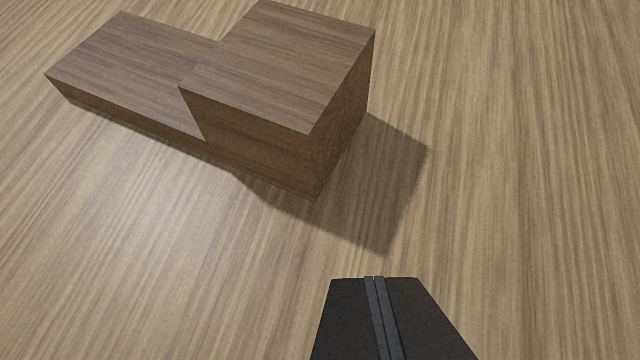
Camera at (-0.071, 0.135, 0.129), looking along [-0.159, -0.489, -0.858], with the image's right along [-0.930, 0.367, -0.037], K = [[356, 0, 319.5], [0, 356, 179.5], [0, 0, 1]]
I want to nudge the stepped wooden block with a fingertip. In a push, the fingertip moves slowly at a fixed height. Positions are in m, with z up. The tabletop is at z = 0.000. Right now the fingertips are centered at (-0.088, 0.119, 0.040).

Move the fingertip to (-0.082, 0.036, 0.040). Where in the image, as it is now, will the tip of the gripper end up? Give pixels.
(256, 77)

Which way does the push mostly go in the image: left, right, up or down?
up

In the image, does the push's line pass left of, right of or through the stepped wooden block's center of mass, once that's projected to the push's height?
Right of it

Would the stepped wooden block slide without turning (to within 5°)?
No

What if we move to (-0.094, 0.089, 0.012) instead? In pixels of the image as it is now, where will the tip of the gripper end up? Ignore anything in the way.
(345, 225)

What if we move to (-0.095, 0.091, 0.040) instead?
(352, 187)
